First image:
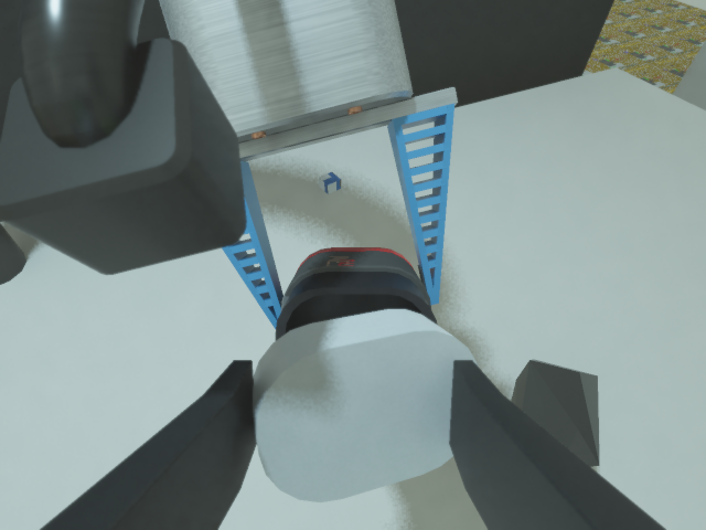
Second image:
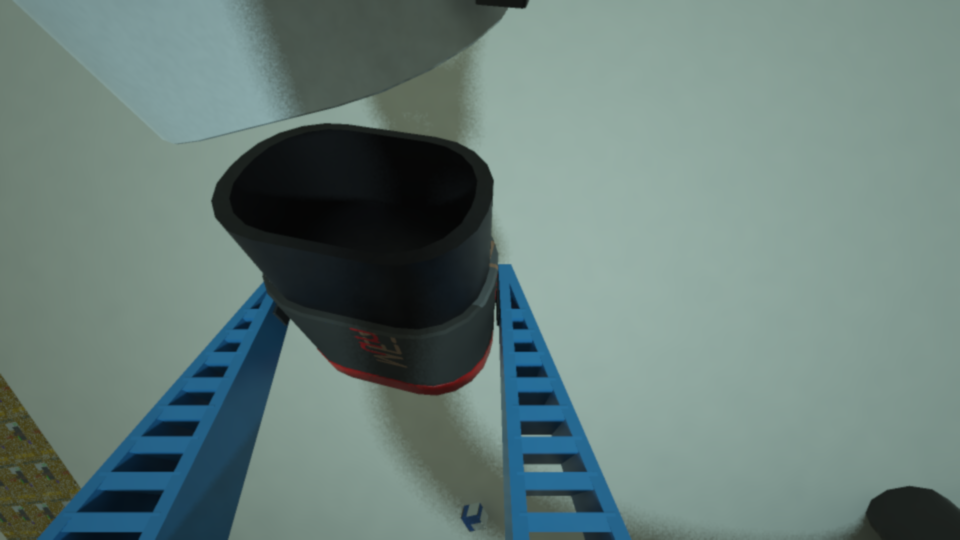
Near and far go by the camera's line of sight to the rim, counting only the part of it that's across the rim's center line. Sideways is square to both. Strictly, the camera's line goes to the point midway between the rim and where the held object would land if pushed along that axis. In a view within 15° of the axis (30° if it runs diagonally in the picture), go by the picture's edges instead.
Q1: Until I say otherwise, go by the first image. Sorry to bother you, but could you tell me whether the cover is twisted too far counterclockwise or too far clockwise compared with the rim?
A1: Counterclockwise

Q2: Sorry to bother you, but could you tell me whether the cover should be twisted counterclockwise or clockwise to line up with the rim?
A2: Clockwise

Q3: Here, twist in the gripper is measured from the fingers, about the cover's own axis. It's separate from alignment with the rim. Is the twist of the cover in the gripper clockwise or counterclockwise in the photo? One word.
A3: counterclockwise

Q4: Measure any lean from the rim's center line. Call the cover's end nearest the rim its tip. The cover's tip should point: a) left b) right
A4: b

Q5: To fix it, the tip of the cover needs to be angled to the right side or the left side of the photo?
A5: It needs to be angled to the right side.

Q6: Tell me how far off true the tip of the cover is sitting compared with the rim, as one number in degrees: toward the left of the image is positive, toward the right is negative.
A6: 16.9°

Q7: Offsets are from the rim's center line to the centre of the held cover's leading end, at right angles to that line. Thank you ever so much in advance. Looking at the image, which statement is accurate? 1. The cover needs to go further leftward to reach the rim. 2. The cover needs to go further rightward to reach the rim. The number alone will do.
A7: 2

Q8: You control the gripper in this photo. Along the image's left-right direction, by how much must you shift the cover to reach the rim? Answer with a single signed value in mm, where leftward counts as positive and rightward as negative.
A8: -1 mm

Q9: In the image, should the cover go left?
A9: No

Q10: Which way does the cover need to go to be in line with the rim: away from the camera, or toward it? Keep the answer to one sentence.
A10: It needs to go toward the camera.

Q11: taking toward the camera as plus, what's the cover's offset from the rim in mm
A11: -4 mm
